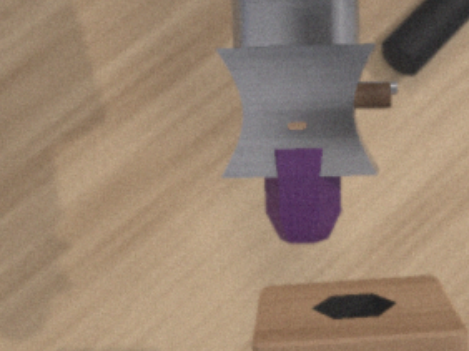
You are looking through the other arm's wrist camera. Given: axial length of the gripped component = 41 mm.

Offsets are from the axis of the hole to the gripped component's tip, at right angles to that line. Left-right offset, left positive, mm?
5.2 mm
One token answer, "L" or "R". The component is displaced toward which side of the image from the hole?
L
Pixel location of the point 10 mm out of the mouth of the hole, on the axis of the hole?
(348, 220)
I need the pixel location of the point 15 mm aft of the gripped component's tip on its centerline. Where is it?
(300, 105)
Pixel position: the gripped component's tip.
(304, 239)
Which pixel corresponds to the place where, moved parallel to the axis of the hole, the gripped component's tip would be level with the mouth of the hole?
(309, 309)
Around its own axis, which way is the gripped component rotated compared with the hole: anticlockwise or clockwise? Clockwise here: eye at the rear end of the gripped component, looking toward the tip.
Clockwise
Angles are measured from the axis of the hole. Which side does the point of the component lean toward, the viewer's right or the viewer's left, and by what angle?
The viewer's left, 2°
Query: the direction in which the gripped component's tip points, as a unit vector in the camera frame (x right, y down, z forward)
[0.03, 0.99, 0.12]
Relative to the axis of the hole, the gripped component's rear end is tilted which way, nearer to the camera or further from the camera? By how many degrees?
2° further
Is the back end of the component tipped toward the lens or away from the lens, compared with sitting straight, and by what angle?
Away from the lens, 2°
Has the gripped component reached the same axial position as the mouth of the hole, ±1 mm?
No
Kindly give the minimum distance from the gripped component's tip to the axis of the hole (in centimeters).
0.52
